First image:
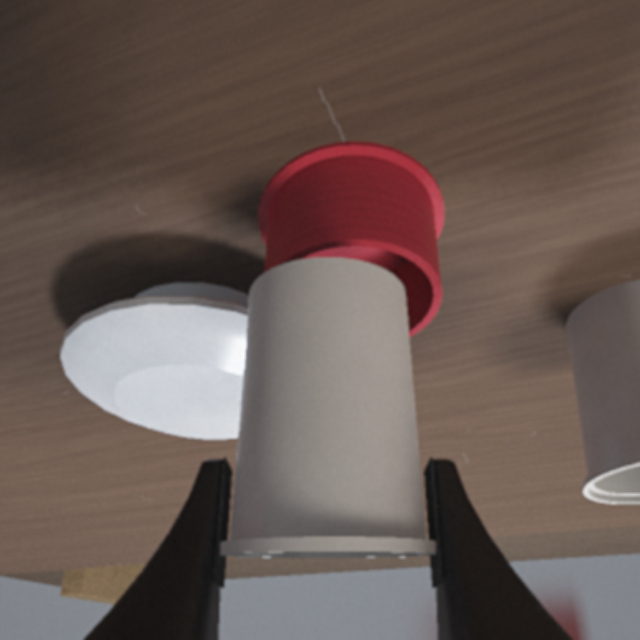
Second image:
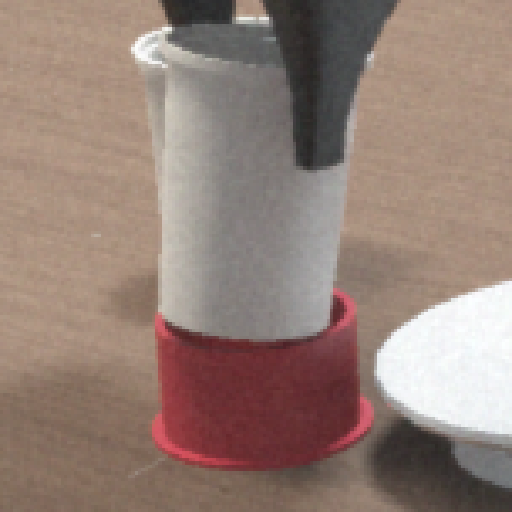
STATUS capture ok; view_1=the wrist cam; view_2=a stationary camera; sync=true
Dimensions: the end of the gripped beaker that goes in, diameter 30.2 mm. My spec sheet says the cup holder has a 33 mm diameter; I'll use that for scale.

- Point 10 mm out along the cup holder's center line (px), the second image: (251, 262)
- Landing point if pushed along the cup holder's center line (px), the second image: (245, 328)
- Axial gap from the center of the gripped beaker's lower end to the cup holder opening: 2.6 mm
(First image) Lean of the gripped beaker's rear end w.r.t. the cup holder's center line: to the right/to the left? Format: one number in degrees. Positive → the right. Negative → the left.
-0.1
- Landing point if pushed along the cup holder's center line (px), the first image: (327, 289)
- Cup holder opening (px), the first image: (352, 303)
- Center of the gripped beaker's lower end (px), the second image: (244, 314)
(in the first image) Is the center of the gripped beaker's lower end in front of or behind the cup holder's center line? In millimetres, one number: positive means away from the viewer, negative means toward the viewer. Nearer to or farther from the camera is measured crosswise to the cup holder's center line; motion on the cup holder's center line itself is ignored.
-4.7
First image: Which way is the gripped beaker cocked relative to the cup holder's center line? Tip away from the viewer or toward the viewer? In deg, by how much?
Toward, 9.4°
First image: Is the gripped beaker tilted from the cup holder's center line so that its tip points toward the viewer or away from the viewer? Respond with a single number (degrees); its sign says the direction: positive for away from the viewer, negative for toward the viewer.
-9.4
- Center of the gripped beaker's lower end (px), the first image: (327, 300)
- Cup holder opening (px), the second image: (255, 314)
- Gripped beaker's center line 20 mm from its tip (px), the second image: (253, 205)
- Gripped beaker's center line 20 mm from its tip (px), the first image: (327, 398)
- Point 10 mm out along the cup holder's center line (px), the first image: (353, 345)
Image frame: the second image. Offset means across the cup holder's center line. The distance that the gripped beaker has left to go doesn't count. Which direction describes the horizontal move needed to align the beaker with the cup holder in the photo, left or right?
Right
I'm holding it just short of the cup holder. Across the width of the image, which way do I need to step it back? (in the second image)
To the right.
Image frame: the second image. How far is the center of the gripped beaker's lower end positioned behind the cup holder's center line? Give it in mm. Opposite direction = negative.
-6.5
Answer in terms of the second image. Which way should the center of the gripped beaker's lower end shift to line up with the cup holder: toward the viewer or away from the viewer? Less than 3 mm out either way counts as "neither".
Away
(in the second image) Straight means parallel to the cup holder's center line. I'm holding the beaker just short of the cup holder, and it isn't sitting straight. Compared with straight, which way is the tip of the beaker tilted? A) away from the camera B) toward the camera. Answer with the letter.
B
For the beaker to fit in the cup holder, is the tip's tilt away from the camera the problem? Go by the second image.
No
